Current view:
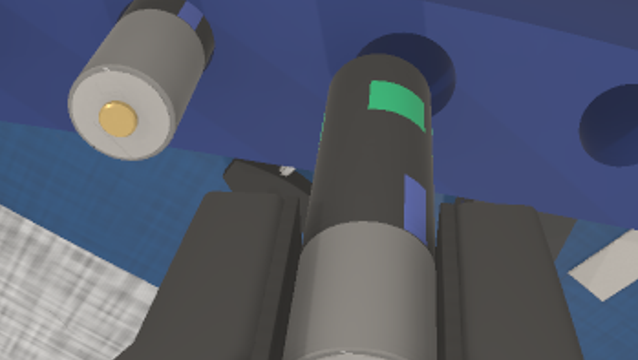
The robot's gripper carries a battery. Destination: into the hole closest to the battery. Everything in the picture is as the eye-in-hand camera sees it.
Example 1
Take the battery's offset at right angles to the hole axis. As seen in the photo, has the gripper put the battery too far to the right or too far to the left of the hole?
It has put it too far to the left.

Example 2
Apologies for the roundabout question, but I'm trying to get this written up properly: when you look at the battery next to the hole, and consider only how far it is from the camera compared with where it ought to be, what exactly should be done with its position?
Move it closer to the camera

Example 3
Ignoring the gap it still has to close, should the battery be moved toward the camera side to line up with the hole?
Yes
